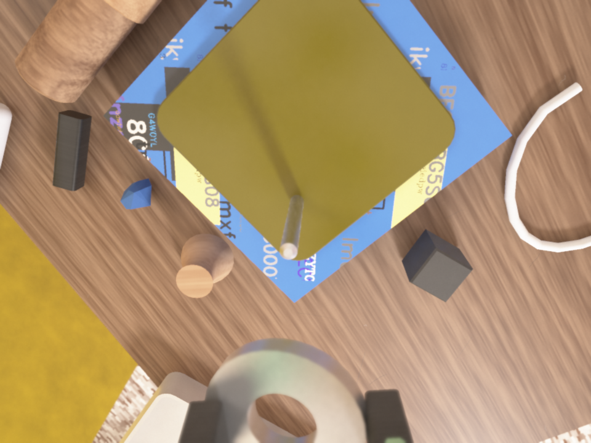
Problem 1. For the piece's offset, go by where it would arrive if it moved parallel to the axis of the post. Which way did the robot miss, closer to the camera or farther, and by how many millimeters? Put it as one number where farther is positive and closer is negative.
+16.2 mm
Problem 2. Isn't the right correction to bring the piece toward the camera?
Yes
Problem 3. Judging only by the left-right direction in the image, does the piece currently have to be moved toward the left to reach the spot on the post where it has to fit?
Yes
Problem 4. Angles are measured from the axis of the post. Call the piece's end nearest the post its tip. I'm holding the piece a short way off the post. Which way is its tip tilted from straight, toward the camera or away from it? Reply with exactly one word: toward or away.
away
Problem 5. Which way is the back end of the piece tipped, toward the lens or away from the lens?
Toward the lens
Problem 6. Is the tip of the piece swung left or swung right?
It's swung right.
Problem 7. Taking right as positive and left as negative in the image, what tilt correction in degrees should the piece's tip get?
-11.5°
